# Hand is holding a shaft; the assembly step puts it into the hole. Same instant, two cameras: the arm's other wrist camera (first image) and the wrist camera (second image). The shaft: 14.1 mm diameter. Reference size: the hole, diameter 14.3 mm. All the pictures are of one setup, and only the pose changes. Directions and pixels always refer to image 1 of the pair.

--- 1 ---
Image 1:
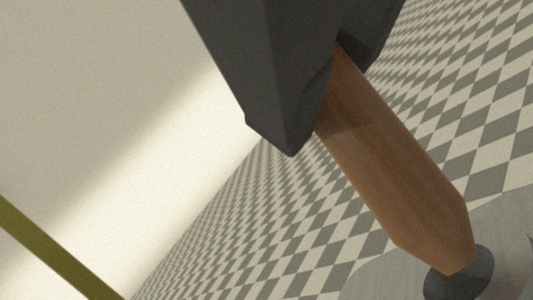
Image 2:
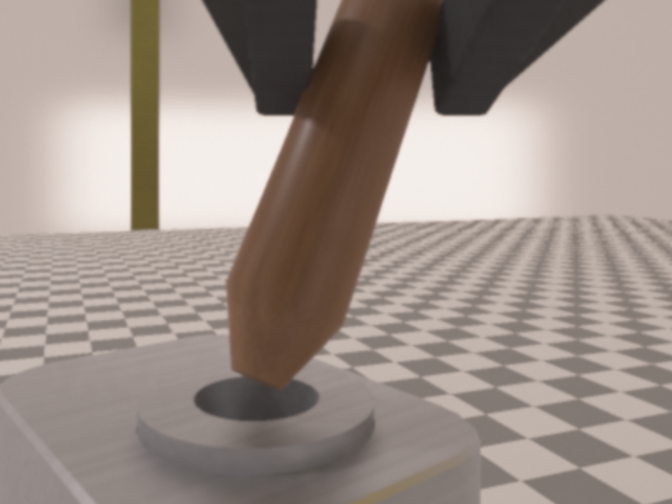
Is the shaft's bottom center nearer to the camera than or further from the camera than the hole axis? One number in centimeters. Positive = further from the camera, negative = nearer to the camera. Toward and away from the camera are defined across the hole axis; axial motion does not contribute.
-0.38
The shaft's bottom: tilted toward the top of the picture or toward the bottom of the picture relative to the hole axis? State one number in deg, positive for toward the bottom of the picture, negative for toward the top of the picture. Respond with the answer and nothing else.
10
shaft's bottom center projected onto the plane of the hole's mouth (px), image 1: (475, 279)
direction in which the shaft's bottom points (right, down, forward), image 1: [0.51, 0.79, -0.35]

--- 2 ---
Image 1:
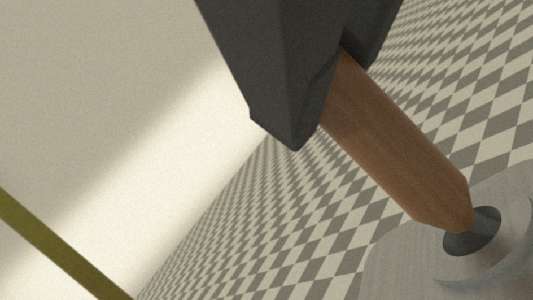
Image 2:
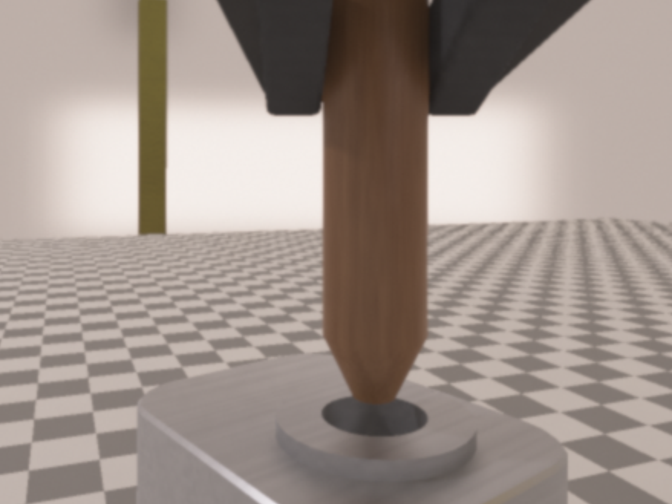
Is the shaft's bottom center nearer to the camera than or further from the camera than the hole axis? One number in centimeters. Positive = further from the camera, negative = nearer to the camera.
0.01
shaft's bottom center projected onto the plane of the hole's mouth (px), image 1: (470, 230)
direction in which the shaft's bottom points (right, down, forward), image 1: [0.71, 0.68, 0.15]

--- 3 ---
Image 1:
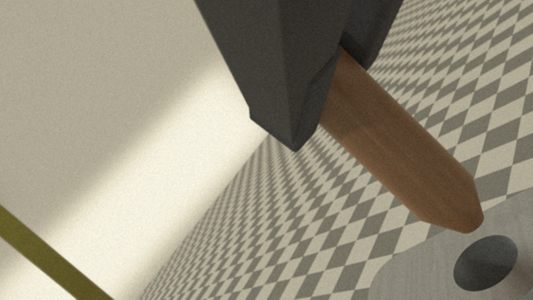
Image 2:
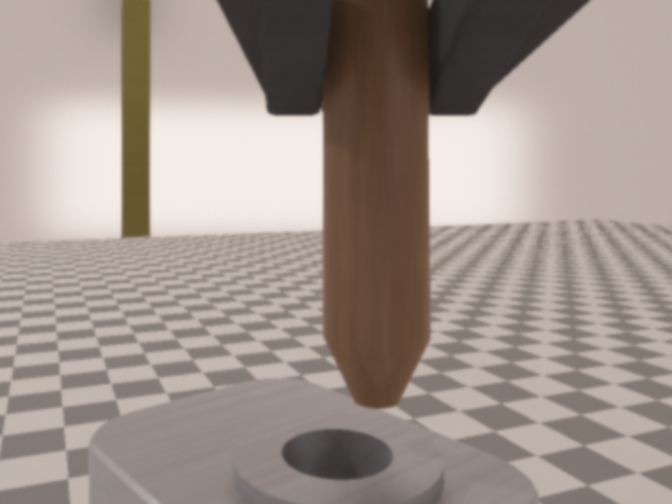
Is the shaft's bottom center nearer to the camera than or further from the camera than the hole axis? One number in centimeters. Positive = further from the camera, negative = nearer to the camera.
0.37
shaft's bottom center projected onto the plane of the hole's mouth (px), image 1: (490, 241)
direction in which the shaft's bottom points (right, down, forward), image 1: [0.73, 0.68, 0.08]

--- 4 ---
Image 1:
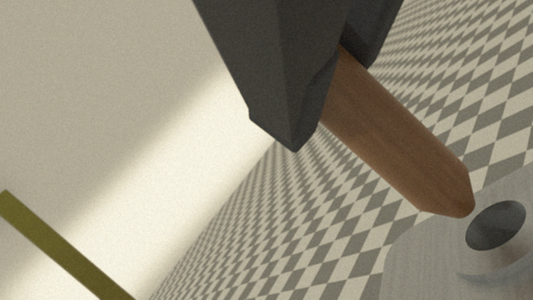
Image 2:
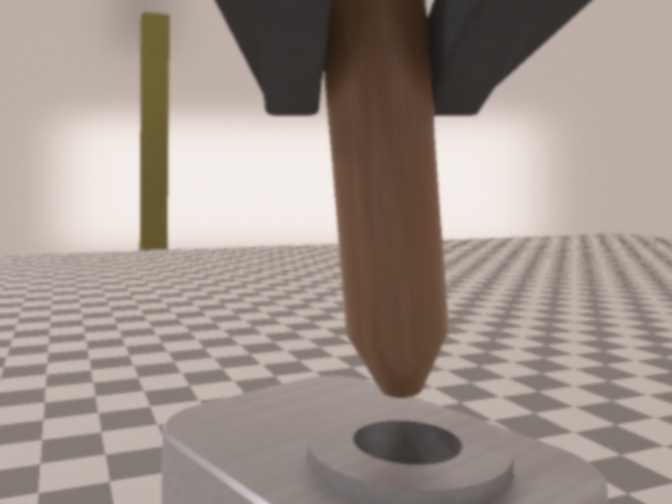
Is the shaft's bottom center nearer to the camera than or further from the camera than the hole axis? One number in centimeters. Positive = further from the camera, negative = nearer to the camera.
0.35
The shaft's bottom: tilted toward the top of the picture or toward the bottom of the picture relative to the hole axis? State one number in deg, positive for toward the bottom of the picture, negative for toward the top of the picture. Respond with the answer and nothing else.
-1
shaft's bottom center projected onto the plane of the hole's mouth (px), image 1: (480, 224)
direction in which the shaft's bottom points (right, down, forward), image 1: [0.75, 0.62, 0.23]

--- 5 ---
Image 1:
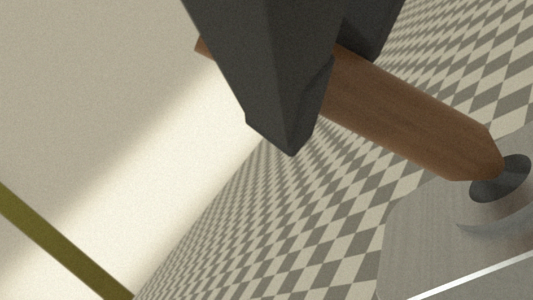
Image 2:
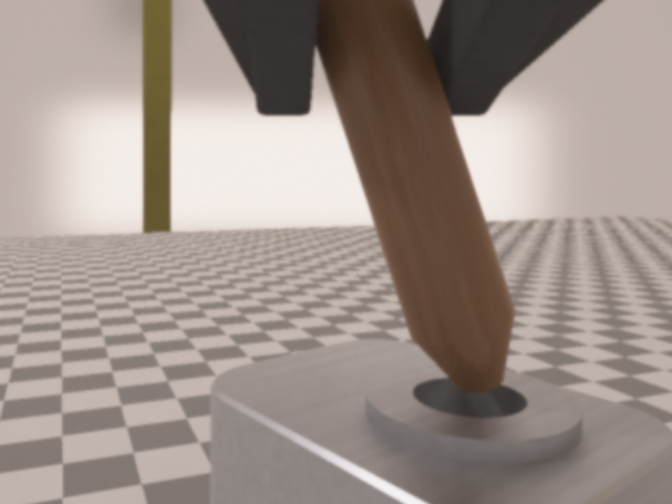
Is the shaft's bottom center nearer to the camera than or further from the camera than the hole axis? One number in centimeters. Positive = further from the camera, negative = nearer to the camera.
0.28
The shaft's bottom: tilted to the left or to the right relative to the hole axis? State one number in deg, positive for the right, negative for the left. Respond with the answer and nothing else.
15
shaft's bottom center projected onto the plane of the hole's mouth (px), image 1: (496, 171)
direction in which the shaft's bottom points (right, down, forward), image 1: [0.89, 0.42, 0.19]

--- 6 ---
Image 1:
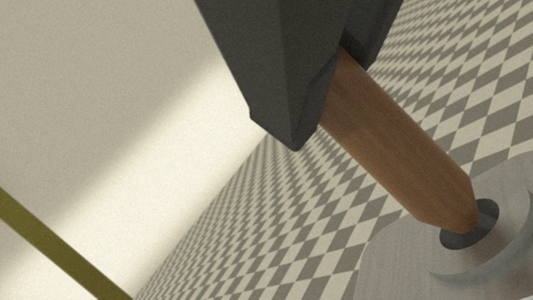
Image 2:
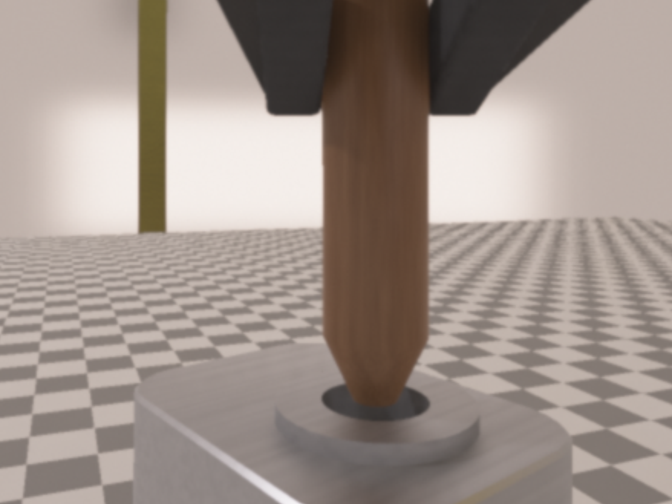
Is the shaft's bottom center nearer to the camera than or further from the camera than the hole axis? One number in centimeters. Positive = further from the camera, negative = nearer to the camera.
0.00
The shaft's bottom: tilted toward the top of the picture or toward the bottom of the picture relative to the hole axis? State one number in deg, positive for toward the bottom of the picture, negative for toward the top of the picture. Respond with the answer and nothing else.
0
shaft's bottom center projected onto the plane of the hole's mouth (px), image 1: (467, 223)
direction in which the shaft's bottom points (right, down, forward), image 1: [0.72, 0.68, 0.11]
